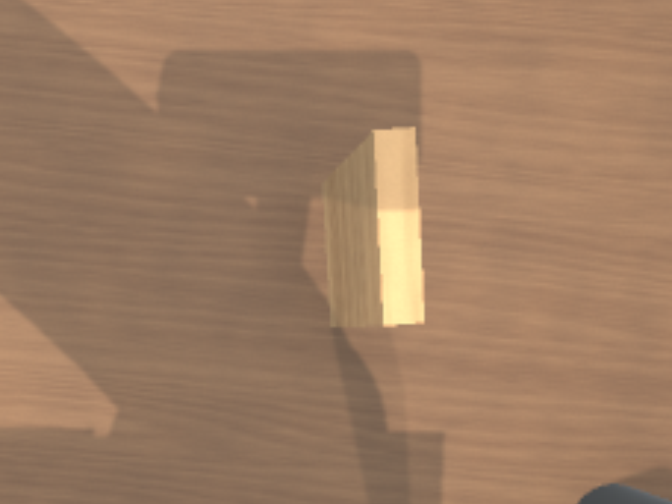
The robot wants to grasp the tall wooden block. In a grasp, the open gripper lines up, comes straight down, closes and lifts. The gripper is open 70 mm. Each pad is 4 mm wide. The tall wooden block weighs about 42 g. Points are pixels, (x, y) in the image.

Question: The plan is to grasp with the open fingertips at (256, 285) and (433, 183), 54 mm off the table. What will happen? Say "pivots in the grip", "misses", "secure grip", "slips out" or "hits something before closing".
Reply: secure grip
